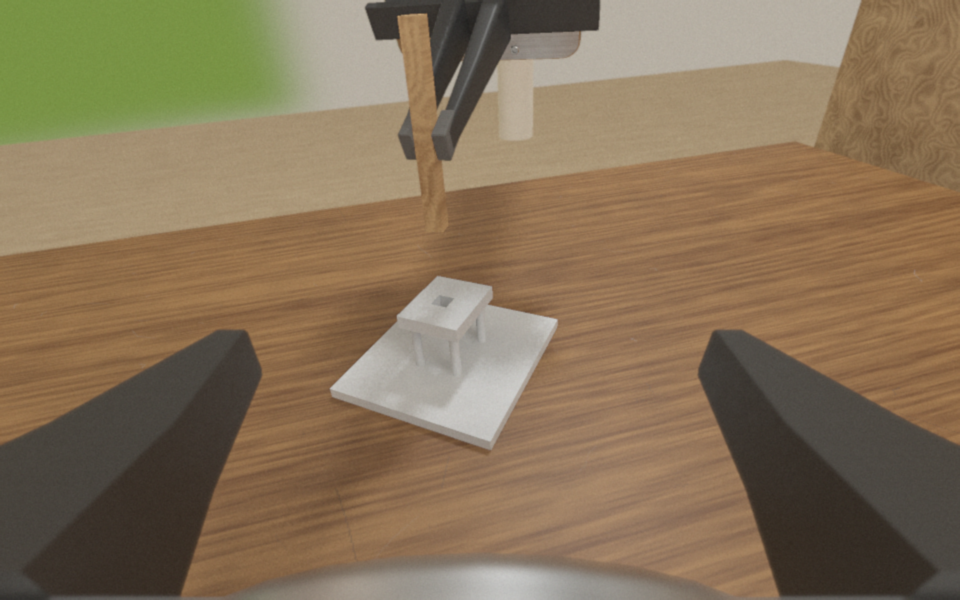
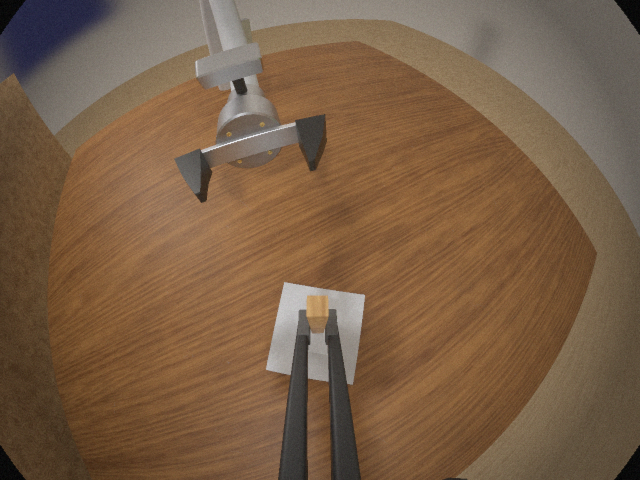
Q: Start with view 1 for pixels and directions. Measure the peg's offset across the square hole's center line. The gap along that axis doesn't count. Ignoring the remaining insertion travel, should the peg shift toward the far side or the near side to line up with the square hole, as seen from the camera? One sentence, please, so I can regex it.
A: It should shift toward the near side.

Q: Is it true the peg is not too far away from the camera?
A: No

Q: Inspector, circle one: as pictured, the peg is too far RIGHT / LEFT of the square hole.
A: Right

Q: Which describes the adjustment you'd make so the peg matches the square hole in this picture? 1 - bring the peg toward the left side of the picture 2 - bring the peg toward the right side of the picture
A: 1

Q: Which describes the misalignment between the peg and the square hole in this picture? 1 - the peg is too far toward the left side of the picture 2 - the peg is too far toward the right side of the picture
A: 2

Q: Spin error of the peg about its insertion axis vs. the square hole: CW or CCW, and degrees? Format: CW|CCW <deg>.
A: CCW 10

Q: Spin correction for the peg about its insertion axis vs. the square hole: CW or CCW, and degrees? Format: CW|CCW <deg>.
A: CW 10
